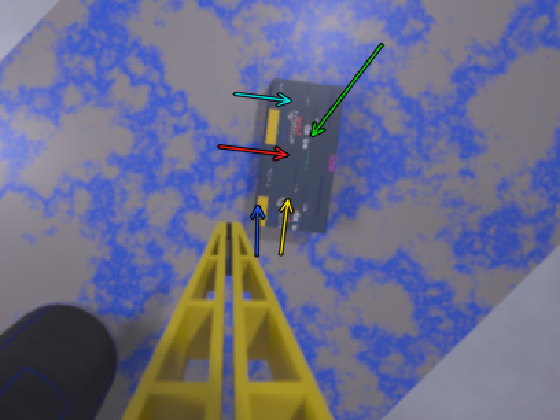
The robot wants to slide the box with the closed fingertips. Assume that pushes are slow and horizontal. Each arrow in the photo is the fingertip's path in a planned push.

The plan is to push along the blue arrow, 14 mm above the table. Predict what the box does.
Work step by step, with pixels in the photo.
The push goes from (256, 255) to (257, 206).
In the photo, it goes mostly up.
The center of mass is at (296, 156).
The push's line passes left of the center of mass.
Pushing up, left of the center of mass, turns it clockwise.
Answer: It slides, and turns clockwise by about 5° (seen from above).
